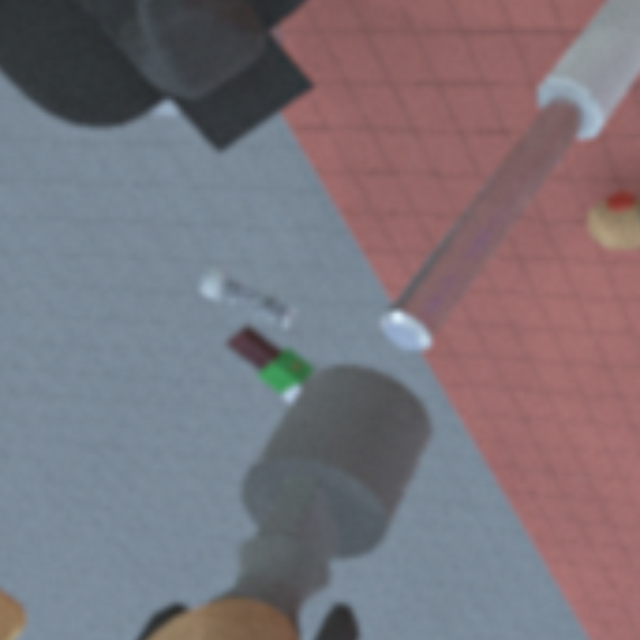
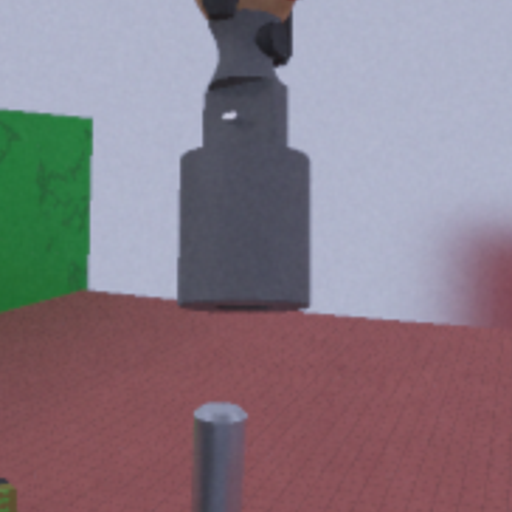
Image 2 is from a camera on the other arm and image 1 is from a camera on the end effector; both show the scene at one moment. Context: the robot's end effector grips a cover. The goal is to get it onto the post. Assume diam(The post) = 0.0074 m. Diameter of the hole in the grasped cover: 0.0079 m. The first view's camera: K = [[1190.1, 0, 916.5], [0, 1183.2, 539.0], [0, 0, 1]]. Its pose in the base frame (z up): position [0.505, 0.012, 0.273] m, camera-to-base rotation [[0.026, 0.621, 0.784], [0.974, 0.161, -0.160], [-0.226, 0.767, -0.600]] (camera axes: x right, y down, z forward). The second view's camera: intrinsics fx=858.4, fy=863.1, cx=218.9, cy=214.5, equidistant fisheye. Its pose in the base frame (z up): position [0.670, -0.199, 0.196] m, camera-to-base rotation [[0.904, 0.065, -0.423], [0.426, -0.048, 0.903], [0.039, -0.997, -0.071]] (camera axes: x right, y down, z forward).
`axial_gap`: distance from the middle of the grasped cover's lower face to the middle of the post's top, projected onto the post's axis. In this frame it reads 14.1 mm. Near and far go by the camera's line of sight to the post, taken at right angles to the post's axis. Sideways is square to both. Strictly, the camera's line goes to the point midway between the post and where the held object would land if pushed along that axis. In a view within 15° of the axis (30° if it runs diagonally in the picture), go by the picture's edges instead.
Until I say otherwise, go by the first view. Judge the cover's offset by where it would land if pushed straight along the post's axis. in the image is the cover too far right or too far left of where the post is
too far right

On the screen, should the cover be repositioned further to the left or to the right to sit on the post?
It should be repositioned further to the left.

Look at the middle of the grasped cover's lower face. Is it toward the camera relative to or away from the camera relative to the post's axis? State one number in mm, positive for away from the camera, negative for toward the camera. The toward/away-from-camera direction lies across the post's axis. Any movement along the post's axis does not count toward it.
1

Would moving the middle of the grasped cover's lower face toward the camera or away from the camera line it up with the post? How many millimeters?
Toward, 1 mm

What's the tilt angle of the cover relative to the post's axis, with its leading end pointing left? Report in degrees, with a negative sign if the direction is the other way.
4

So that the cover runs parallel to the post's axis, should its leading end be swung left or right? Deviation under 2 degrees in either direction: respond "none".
Right

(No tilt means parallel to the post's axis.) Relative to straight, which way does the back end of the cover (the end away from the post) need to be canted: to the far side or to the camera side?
Far side
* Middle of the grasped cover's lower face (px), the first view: (367, 415)
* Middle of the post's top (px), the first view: (402, 335)
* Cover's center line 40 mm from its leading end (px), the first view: (254, 622)
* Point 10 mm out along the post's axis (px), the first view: (368, 382)
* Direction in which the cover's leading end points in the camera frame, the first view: [0.00, -0.69, 0.72]
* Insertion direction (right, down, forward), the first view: [0.23, -0.77, 0.60]
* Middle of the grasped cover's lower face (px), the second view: (244, 307)
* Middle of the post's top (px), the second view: (220, 408)
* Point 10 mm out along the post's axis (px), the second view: (223, 337)
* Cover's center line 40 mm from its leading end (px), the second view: (245, 28)
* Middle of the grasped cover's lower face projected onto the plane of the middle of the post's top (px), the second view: (239, 409)
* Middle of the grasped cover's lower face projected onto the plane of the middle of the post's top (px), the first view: (414, 348)

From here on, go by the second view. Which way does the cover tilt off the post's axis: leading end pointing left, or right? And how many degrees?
Right, 2 degrees

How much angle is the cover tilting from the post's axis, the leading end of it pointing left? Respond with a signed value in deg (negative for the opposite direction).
-2
